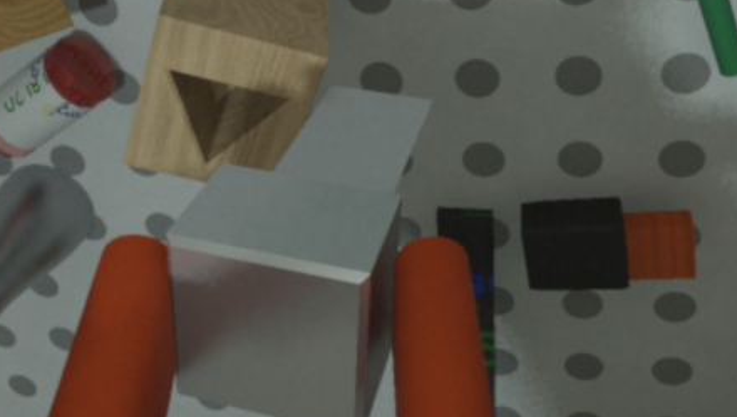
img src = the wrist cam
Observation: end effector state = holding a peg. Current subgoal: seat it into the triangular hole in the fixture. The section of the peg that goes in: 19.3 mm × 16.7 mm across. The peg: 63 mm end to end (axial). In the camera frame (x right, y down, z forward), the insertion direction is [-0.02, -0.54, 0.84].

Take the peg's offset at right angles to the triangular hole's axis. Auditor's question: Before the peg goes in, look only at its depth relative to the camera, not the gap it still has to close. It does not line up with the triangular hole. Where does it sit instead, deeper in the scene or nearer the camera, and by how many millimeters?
Nearer the camera, 4 mm

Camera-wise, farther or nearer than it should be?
Nearer

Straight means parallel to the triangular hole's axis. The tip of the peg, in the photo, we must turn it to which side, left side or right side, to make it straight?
left

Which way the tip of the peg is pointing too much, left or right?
It points too much to the right.

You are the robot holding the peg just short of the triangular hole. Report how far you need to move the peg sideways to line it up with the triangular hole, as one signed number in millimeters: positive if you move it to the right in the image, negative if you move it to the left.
-30 mm

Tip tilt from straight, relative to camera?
8° away from the camera.

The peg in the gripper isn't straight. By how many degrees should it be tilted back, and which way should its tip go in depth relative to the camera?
8°, tip toward the camera

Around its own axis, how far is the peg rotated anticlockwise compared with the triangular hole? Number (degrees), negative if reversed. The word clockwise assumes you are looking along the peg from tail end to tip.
17

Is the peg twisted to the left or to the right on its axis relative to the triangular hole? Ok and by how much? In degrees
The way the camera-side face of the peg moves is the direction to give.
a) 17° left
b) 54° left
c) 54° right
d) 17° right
a
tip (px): [380, 119]
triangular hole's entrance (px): [221, 114]
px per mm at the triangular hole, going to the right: 5.1
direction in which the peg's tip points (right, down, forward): [0.27, -0.38, 0.88]
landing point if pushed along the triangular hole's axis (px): [378, 100]
